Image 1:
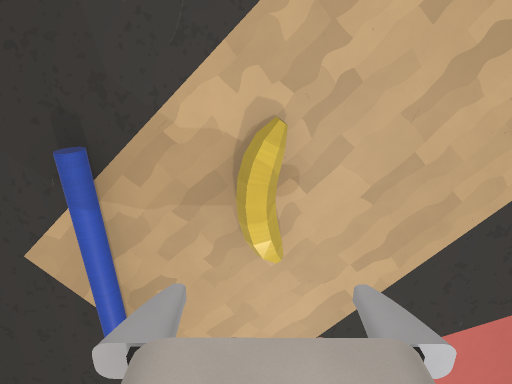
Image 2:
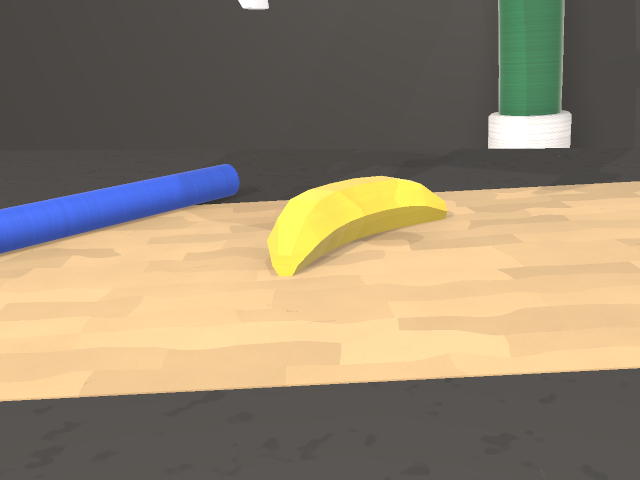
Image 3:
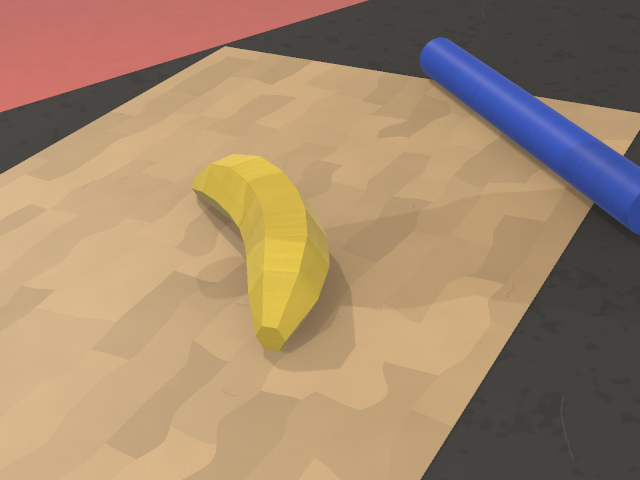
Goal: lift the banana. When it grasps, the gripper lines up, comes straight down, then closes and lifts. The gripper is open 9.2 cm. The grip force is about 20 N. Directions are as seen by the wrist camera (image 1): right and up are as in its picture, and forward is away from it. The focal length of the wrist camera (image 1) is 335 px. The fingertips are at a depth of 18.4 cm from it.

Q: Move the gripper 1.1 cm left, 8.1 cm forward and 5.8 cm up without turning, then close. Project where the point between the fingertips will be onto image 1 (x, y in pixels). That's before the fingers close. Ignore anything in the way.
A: (252, 189)

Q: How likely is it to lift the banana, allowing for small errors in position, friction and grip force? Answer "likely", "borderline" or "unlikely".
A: borderline

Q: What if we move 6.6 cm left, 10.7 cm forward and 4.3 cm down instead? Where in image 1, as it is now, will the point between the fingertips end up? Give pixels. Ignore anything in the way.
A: (189, 305)

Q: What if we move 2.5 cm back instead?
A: (272, 309)
